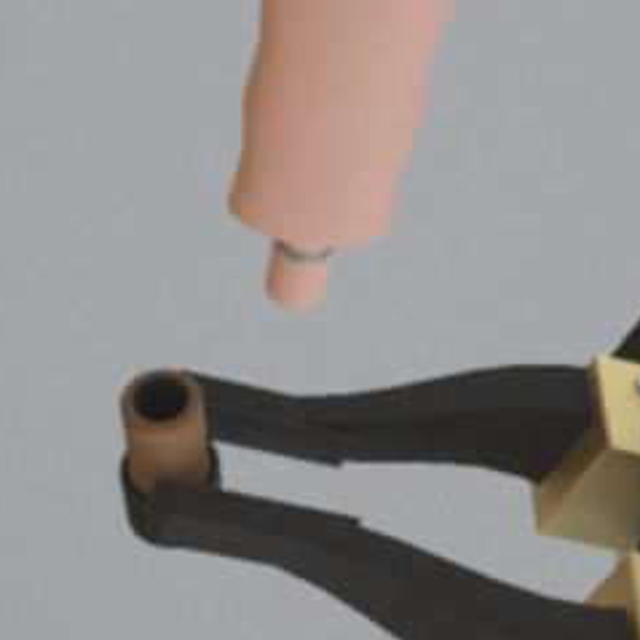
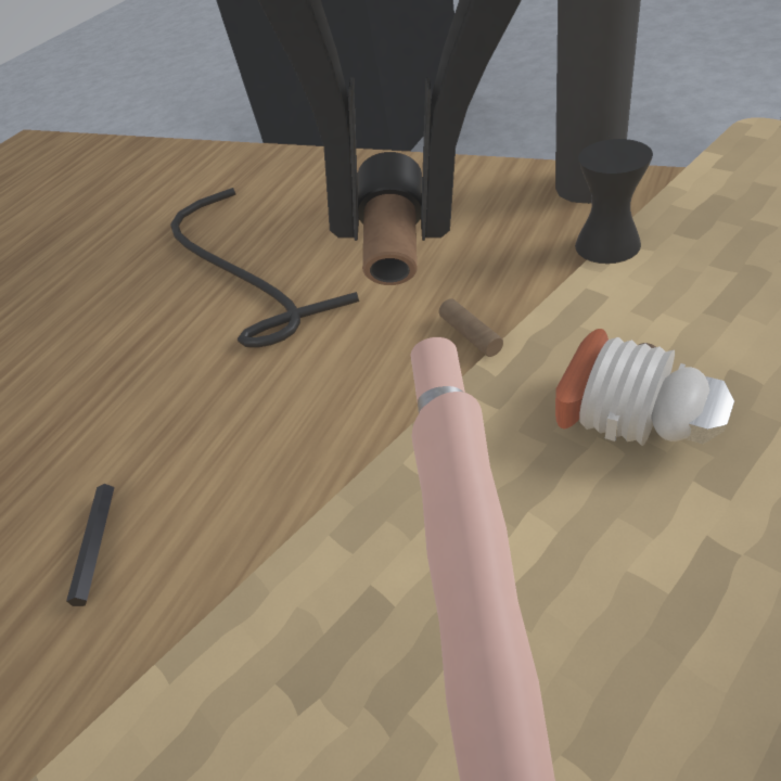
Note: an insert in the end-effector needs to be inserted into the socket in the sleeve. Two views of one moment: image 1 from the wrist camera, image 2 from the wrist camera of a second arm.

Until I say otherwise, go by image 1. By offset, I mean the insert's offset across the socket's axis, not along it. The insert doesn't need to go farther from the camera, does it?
Yes, it does.

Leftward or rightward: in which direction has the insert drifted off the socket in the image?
Rightward

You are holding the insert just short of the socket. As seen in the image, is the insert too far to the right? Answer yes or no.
Yes

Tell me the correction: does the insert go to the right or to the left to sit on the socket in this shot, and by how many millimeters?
To the left, 16.6 millimeters

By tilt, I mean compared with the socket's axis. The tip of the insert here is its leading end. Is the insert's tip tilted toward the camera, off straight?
No.

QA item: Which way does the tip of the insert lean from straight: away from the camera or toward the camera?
The tip leans 6.2° away from the camera.

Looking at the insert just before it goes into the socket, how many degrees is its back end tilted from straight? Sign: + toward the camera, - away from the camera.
+6.2°

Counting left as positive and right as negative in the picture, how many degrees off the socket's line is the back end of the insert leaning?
-8.1°

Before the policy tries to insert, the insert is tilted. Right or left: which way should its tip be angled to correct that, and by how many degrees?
Right, 8.1 degrees
